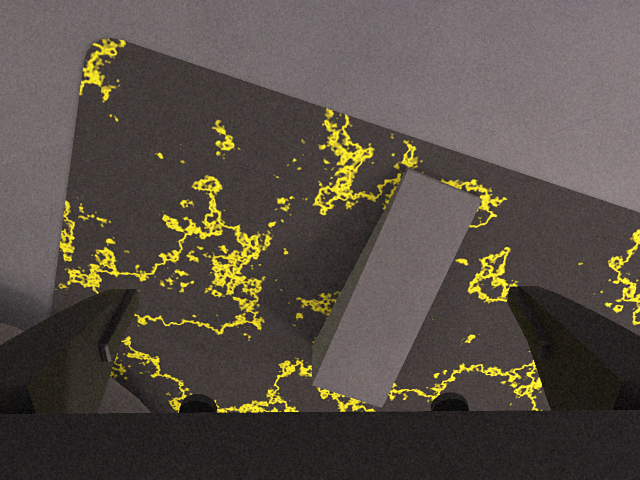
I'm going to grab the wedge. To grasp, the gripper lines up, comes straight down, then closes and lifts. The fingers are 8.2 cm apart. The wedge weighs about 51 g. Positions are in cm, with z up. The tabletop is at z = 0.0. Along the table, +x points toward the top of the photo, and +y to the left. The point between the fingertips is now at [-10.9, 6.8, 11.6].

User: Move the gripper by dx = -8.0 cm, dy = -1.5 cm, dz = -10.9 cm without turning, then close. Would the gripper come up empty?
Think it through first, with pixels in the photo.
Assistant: Open fingertips: [264, 309] and [442, 308]
Their height above the table: 0.7 cm
Way in: clear.
The fingers overlap it by 1.4 cm from their tips.
Width at the pads: 3.8 cm
Once gripped, the pads press on it about 20° from head-on.
Weight: about 51 g
Center of mass: [379, 311], 0.3 cm horizontally from the middle of where it's gripped
The pads can hold that.
Answer: No

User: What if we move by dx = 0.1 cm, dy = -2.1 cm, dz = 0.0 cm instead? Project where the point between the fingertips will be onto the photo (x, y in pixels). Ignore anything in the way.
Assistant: [419, 289]

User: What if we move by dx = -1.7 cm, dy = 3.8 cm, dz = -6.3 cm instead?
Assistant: [209, 232]
